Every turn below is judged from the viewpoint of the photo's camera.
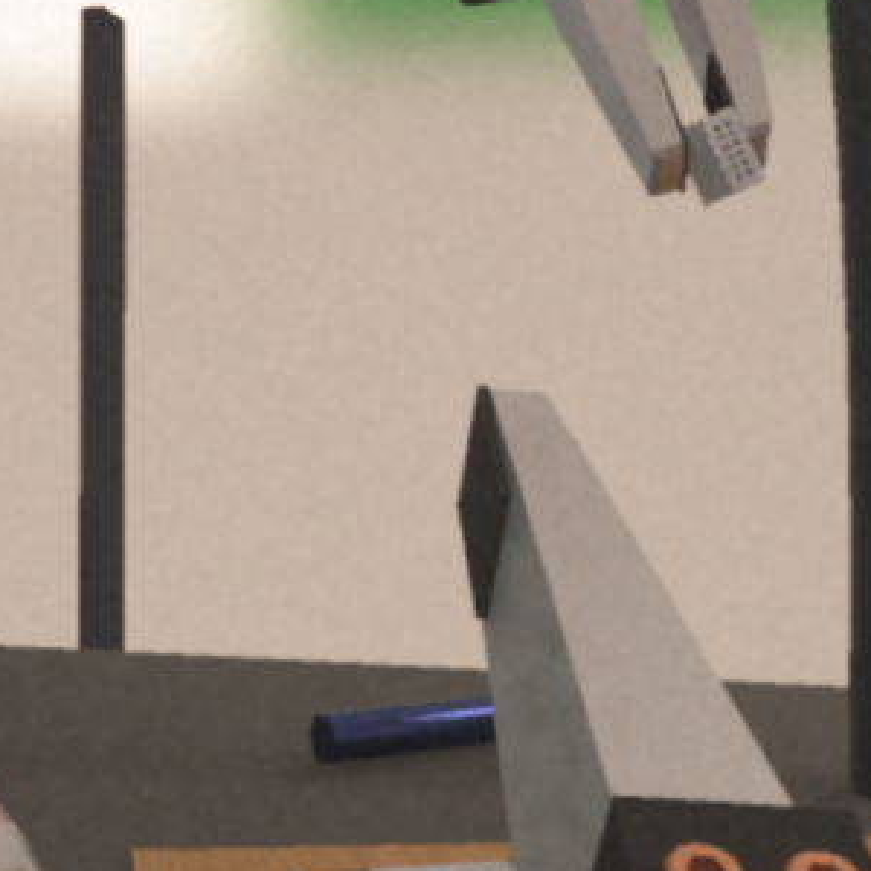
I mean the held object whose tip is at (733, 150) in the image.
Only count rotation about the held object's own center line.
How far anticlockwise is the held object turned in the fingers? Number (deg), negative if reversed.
11
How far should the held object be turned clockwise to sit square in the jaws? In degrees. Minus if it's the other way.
11
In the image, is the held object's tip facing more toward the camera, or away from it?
Toward
